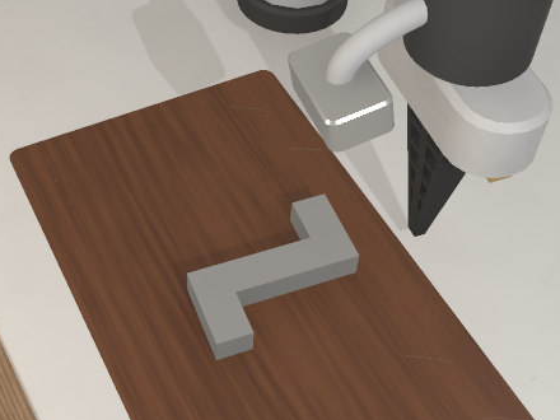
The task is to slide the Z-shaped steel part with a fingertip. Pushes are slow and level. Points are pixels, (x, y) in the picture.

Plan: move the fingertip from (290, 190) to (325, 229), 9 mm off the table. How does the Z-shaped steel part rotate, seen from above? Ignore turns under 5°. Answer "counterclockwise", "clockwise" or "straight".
clockwise
